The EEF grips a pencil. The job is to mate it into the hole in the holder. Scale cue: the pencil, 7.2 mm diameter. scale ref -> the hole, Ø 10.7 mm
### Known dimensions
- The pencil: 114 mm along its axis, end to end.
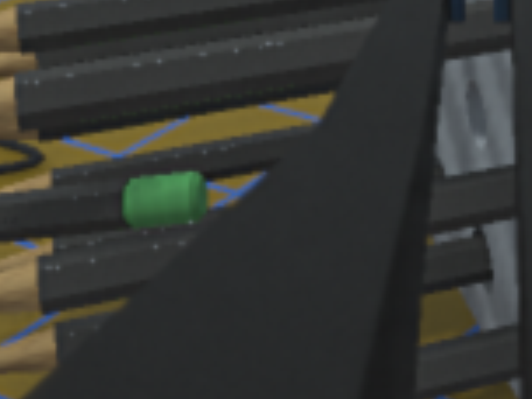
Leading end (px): (203, 195)
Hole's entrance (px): (476, 114)
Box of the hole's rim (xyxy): [466, 79, 486, 148]
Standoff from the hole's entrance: 4.23 cm
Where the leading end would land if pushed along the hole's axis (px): (476, 144)
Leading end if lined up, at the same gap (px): (200, 163)
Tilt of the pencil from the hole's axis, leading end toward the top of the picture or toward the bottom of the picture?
Down
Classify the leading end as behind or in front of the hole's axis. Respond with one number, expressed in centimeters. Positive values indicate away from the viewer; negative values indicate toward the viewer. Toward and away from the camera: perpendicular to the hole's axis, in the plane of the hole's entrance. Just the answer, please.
0.31
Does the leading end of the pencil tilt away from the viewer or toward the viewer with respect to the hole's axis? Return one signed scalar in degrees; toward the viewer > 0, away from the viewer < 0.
21
